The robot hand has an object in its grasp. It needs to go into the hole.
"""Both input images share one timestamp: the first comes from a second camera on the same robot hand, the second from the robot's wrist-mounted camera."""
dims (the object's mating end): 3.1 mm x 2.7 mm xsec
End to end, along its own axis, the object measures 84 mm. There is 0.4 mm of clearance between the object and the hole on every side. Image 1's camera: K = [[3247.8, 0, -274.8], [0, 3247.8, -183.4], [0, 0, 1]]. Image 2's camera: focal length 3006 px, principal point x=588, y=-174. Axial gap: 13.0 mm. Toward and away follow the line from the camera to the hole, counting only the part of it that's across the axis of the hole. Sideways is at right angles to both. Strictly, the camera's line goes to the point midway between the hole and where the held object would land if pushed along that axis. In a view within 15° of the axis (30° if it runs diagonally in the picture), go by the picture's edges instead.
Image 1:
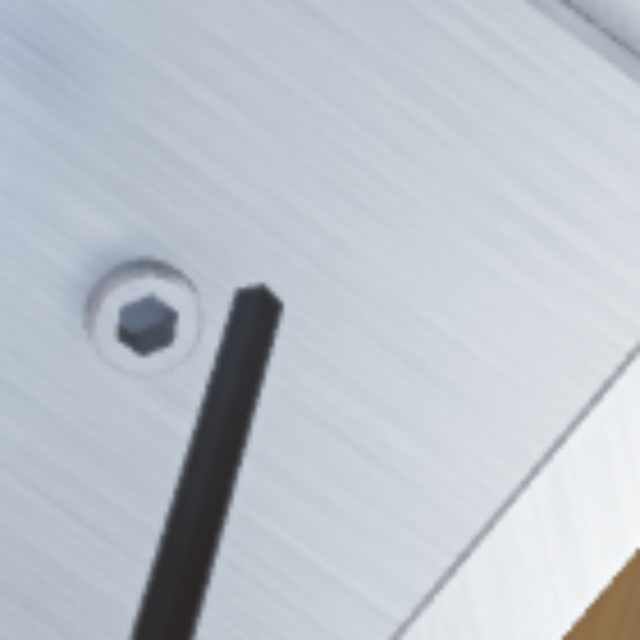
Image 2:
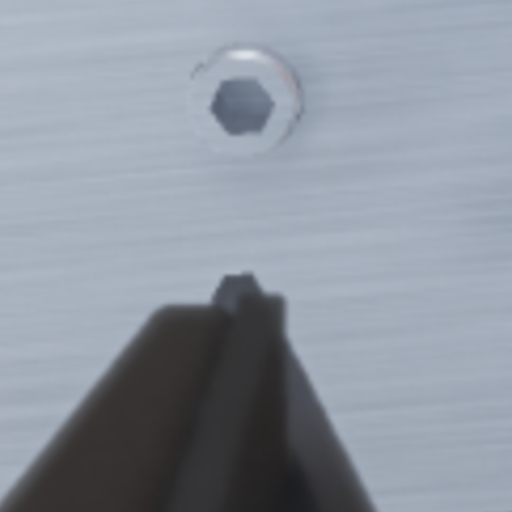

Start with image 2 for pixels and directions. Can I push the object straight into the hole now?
No. Tilt the object's tail end 3.7 degrees left and 17.6 degrees away from the camera, pivoting on its leading end. Turn it 5.6 degrees counterclockwise, as seen from its tail end. Shift the object 3.8 mm left and 6.2 mm towards the camera. Then slide it straight in.
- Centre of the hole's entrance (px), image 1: x=147, y=325
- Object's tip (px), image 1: x=257, y=307
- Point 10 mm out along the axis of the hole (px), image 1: x=174, y=392
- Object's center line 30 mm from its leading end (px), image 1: x=177, y=583
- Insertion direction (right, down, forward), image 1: [-0.03, -0.22, 0.98]
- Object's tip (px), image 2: x=238, y=298
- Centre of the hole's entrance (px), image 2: x=242, y=106
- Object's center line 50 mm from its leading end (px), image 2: x=292, y=425
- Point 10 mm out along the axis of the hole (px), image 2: x=219, y=159
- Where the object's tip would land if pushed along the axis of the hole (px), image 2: x=266, y=220
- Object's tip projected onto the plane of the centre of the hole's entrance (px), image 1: x=215, y=225
